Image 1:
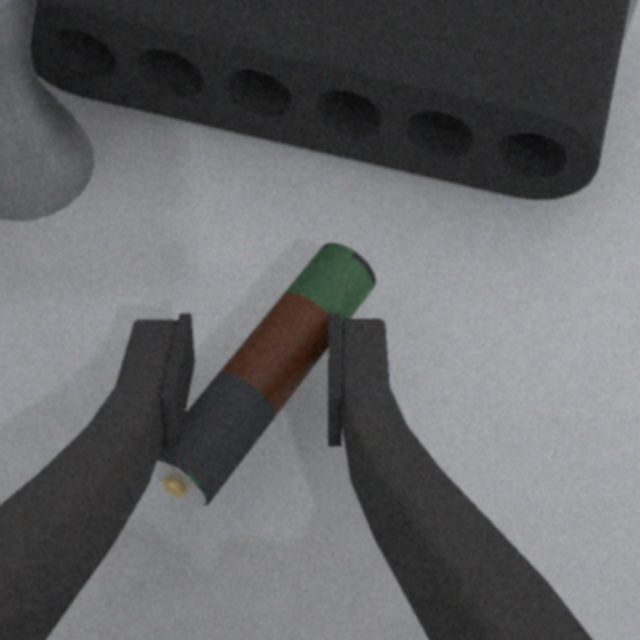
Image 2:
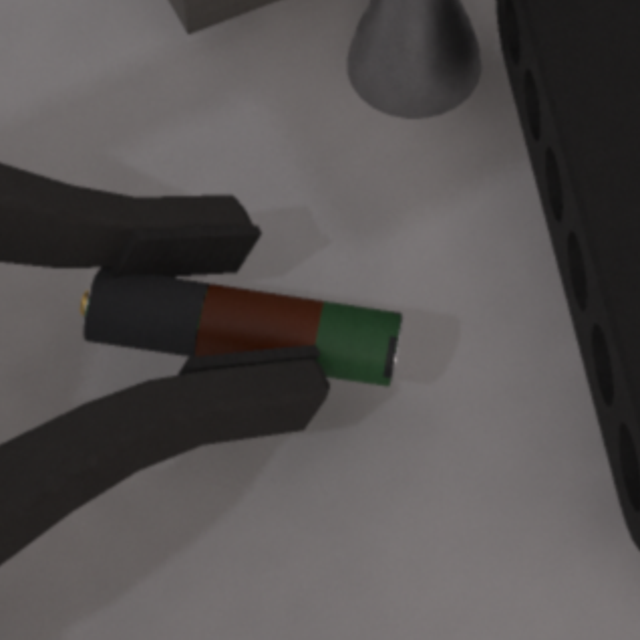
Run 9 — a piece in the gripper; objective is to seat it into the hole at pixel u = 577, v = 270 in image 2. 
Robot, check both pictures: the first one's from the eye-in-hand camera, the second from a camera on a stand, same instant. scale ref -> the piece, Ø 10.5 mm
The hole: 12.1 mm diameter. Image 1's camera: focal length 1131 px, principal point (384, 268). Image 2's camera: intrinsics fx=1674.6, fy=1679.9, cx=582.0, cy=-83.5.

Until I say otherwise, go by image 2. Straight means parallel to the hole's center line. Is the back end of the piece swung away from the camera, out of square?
Yes
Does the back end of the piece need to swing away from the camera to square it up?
No
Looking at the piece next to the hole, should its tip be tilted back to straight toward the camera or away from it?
Its tip should be tilted back away from the camera.
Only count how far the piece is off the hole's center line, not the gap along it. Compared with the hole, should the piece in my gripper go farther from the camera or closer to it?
It should go farther from the camera.
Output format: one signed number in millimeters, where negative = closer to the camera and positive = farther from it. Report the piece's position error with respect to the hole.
-3
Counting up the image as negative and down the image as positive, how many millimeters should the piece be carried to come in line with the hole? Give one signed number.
-7 mm
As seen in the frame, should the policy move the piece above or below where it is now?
Above
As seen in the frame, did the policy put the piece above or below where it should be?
Below
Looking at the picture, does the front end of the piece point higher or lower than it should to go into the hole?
lower
